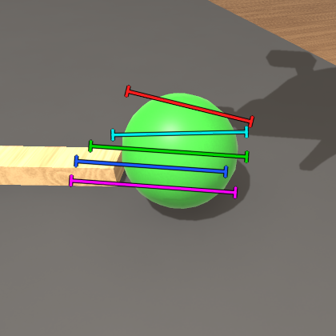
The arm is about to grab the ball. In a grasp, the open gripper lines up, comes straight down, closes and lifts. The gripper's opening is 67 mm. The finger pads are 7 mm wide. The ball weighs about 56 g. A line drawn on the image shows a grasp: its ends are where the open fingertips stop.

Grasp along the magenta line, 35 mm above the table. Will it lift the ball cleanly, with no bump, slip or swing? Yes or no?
No
